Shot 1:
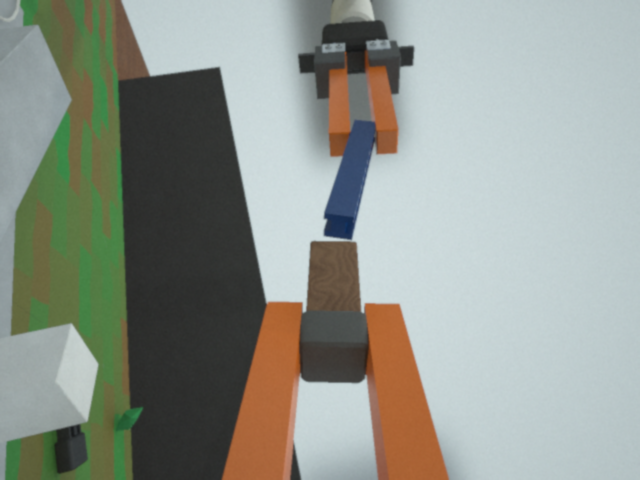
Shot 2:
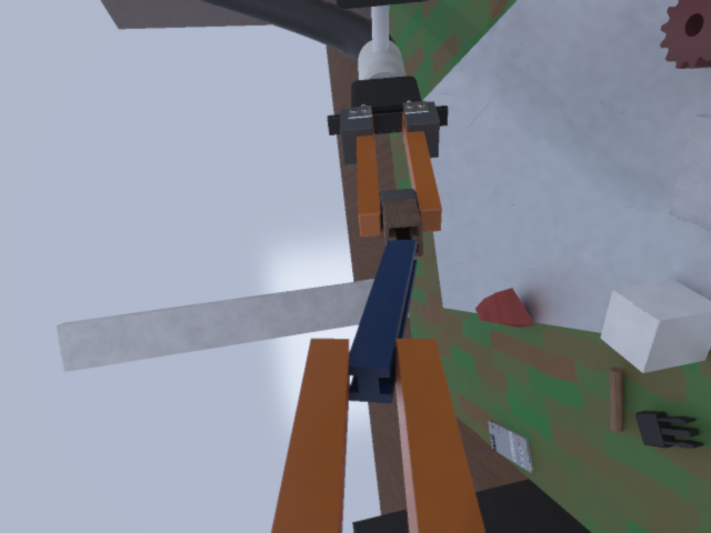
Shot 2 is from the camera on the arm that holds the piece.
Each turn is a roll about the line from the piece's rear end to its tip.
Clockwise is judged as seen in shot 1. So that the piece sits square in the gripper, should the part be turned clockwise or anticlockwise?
Anticlockwise

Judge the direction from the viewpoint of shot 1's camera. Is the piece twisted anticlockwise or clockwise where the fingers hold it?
Clockwise

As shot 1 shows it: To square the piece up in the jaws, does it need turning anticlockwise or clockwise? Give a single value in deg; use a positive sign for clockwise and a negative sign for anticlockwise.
-5

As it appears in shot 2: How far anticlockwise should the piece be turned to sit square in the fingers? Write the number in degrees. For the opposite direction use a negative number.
-5
